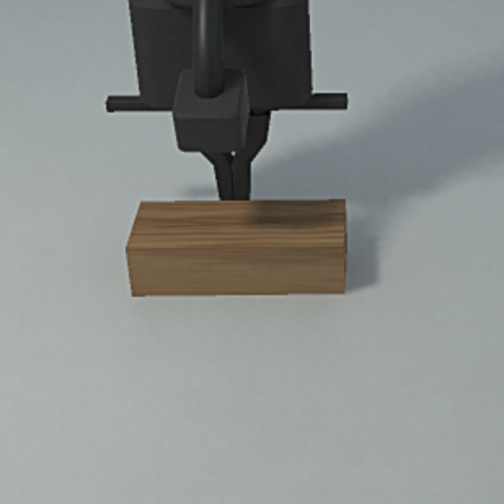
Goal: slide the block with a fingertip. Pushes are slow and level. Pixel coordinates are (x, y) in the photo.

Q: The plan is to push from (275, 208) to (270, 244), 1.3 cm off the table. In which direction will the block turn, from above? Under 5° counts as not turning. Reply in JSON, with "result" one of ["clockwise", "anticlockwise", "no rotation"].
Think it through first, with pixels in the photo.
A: In the photo, it goes mostly down.
The center of mass is at (241, 246).
The push's line passes right of the center of mass.
Pushing down, right of the center of mass, turns it clockwise.
Answer: {"result": "clockwise"}
